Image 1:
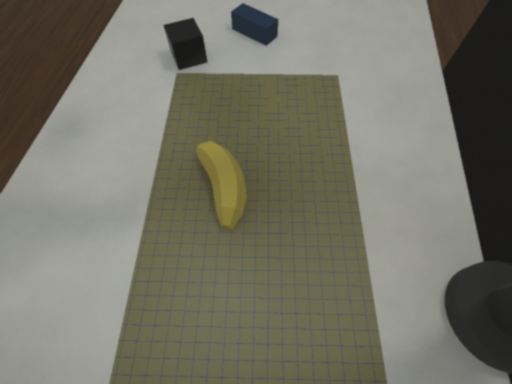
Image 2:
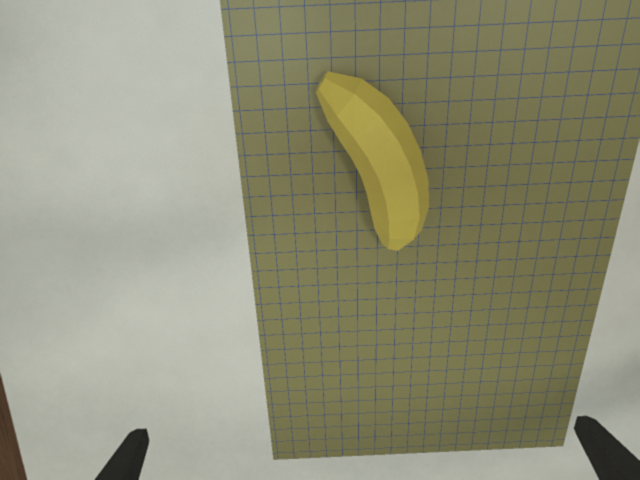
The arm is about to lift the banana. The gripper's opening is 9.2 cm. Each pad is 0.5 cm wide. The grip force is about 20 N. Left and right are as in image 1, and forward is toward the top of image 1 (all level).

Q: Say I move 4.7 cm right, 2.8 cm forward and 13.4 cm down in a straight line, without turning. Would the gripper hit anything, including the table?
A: No
